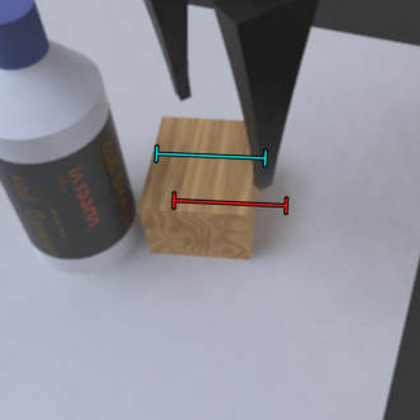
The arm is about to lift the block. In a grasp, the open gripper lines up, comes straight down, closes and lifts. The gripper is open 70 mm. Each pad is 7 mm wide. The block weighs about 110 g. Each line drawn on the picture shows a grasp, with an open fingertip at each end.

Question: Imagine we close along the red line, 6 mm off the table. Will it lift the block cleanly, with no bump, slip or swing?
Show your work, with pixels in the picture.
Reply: Open fingertips: (173, 200) and (286, 205)
Way in: a finger hits the block at (163, 163).
Answer: No
